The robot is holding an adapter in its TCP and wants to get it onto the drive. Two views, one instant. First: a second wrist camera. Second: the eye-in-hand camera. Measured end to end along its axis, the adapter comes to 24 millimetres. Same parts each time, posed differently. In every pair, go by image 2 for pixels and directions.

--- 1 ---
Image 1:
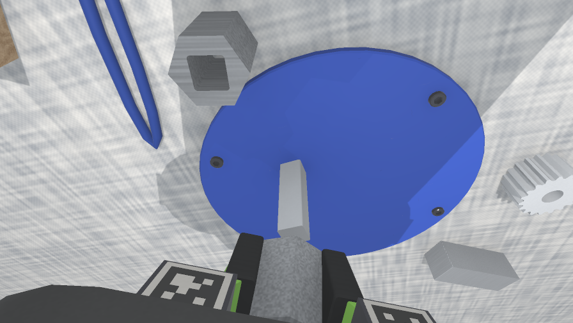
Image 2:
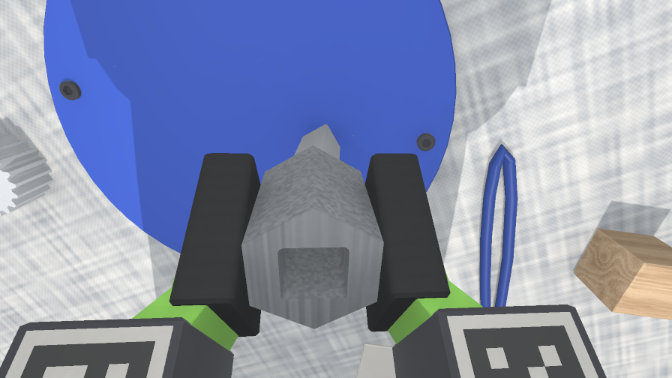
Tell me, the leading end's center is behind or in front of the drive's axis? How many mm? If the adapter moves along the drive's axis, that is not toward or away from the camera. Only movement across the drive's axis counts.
In front, 1.1 mm
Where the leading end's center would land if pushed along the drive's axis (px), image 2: (316, 181)

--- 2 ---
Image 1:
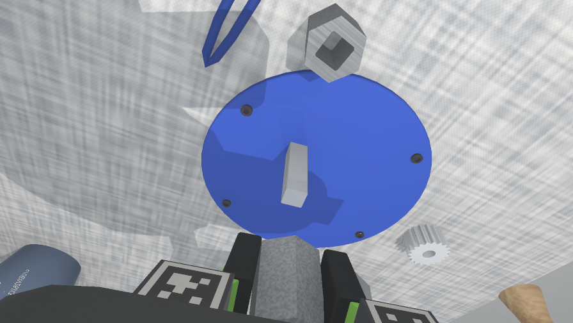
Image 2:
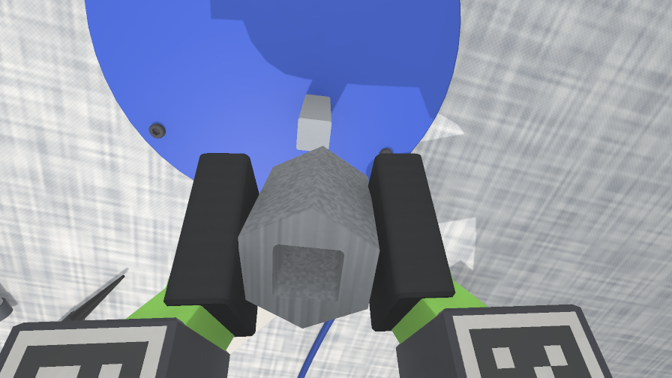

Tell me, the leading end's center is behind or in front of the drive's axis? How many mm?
Behind, 3.3 mm
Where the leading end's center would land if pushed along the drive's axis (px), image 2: (320, 147)

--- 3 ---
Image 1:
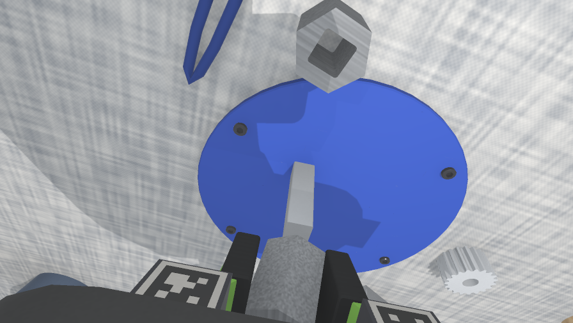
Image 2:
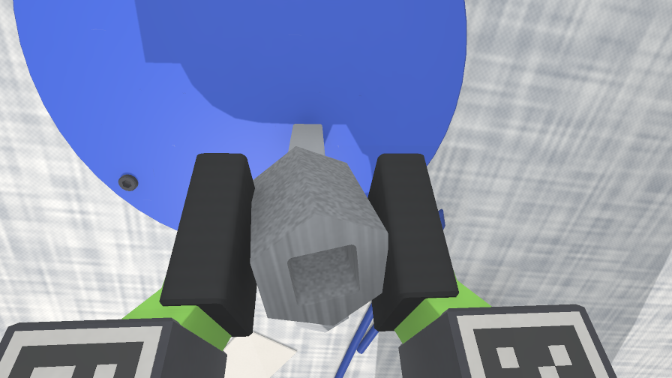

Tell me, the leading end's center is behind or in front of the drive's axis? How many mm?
In front, 1.8 mm
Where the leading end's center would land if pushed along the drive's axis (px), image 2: (305, 177)

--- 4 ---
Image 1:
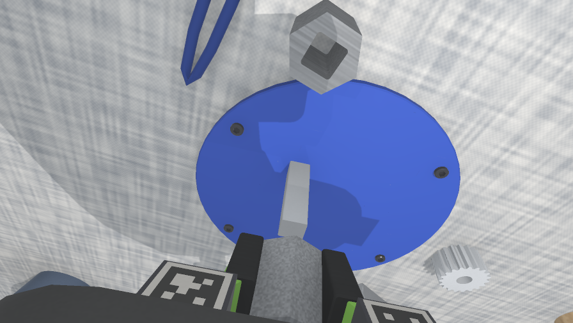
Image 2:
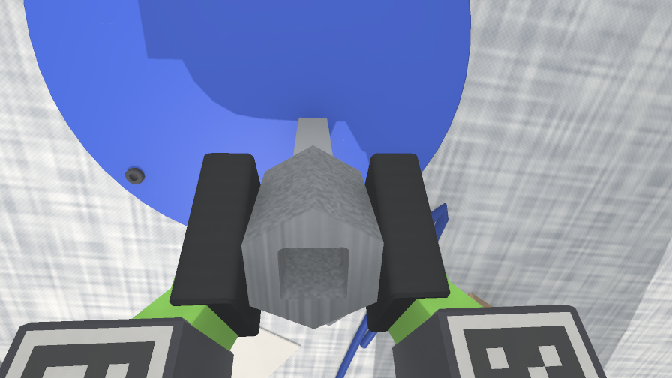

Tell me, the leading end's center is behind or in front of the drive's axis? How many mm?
0.0 mm
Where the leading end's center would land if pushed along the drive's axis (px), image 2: (313, 174)

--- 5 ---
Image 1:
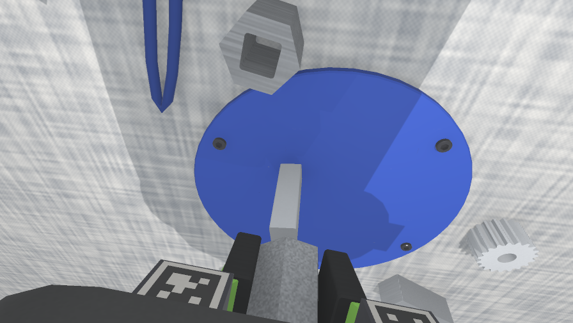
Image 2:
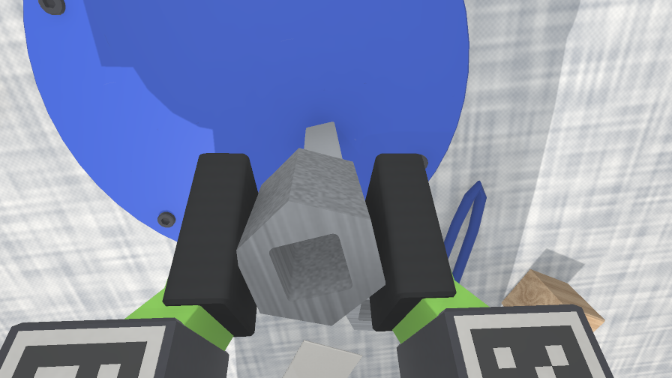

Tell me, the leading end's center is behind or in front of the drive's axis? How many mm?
Behind, 0.2 mm
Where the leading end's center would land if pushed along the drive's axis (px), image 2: (314, 183)
